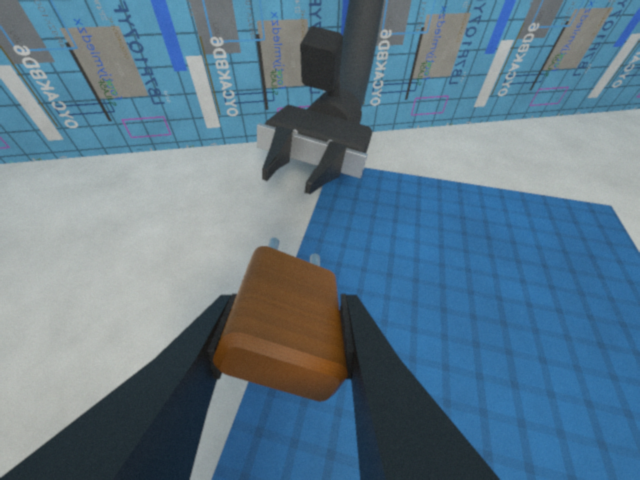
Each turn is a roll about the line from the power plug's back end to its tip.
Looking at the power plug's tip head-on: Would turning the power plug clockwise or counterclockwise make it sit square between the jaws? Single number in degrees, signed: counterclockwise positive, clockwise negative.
-25

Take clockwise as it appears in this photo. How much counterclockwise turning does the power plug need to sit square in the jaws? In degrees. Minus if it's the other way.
25
